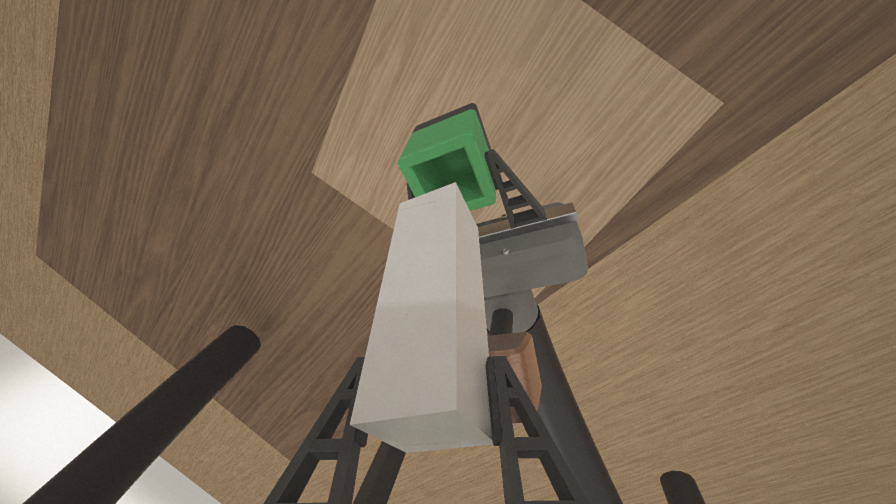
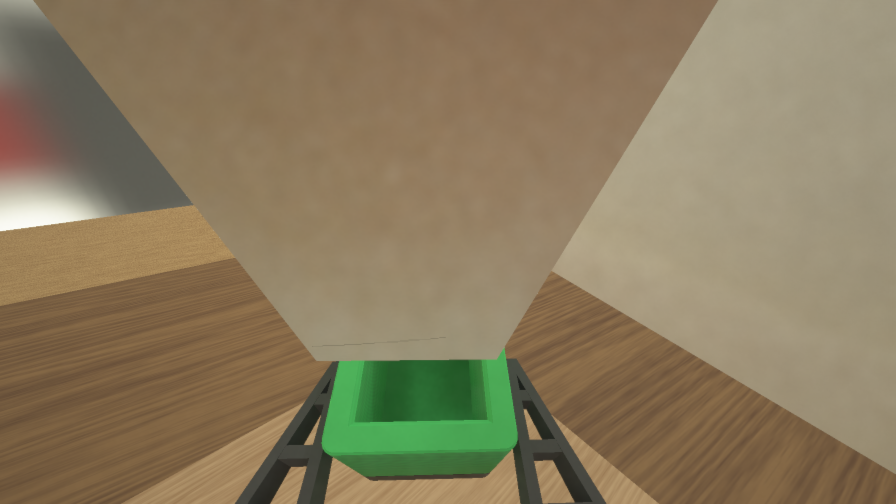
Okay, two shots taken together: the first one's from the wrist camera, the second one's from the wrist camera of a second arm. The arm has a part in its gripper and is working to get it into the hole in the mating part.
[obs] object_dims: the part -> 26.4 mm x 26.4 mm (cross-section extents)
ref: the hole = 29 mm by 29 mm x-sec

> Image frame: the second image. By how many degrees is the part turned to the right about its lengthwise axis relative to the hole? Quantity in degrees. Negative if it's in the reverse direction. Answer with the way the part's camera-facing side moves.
1
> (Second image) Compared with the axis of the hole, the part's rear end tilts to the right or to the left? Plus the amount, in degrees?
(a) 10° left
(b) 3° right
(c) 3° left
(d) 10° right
b
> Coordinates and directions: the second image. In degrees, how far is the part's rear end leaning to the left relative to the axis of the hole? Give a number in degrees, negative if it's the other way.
-3
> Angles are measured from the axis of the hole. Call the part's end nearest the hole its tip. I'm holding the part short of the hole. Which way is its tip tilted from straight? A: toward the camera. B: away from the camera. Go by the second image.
B
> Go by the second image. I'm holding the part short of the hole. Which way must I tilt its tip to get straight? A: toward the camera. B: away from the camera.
A
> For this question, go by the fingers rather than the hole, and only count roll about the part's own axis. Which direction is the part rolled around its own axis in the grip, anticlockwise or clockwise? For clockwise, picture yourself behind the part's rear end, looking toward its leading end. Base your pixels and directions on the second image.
anticlockwise
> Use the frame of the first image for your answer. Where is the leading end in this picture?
(440, 216)
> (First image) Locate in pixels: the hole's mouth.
(448, 183)
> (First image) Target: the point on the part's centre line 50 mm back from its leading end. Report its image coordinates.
(434, 308)
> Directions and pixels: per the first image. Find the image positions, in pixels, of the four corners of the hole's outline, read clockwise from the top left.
(410, 167), (464, 148), (483, 197), (434, 212)
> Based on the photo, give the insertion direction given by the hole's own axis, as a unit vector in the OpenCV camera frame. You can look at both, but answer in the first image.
[0.10, -0.66, 0.74]
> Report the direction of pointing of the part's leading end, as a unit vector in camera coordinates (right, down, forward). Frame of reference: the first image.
[0.02, -0.70, 0.72]
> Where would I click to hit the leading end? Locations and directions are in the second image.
(412, 283)
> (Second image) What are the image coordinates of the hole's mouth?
(423, 354)
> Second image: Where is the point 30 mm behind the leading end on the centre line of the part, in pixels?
(408, 118)
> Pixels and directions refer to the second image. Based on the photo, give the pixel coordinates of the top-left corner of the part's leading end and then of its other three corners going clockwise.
(347, 225), (479, 229), (496, 359), (316, 361)
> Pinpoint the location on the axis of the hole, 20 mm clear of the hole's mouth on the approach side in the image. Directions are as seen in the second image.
(418, 312)
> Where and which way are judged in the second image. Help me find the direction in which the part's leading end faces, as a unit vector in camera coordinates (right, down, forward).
[-0.08, 0.61, 0.79]
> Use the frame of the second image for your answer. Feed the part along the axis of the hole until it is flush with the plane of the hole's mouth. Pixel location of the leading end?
(420, 355)
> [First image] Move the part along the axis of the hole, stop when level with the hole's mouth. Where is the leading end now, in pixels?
(447, 183)
